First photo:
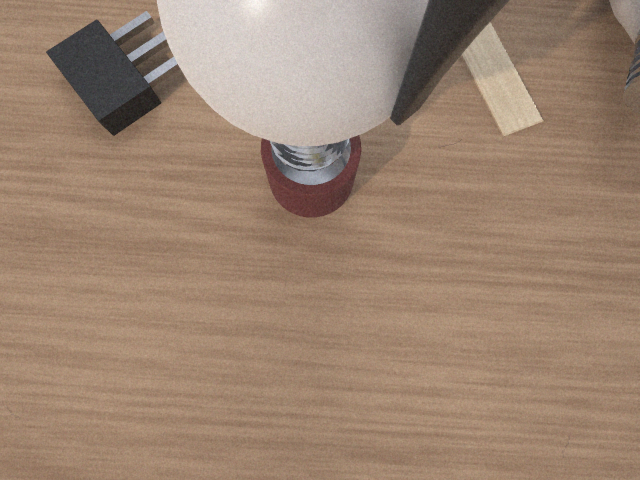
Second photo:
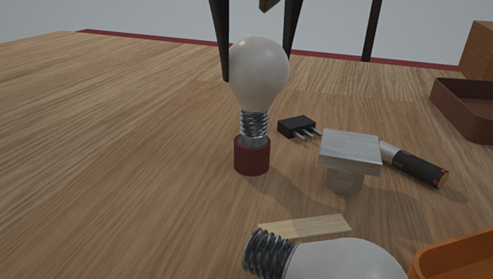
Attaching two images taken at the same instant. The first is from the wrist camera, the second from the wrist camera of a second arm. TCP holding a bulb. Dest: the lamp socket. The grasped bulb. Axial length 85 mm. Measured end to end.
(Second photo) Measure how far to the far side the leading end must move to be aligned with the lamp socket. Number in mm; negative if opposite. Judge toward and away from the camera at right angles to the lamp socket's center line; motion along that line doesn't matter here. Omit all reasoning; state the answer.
-0.6
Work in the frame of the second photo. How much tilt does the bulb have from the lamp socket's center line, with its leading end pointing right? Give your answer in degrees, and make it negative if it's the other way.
0.0
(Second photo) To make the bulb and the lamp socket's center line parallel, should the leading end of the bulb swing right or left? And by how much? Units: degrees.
0.0°
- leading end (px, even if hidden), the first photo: (308, 134)
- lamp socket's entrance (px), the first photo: (311, 146)
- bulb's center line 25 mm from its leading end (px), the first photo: (307, 93)
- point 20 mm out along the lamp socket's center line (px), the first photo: (310, 118)
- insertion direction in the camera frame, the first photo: [-0.01, 0.20, 0.98]
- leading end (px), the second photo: (253, 132)
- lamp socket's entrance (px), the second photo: (252, 140)
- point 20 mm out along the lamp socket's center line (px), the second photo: (253, 120)
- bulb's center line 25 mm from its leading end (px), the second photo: (254, 107)
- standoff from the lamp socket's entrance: 7.3 mm
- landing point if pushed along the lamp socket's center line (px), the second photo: (253, 139)
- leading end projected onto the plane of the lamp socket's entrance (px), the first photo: (309, 144)
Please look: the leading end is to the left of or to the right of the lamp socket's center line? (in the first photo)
left
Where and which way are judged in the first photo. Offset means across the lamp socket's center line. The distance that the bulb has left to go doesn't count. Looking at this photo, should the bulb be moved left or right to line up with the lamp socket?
It should be moved right.
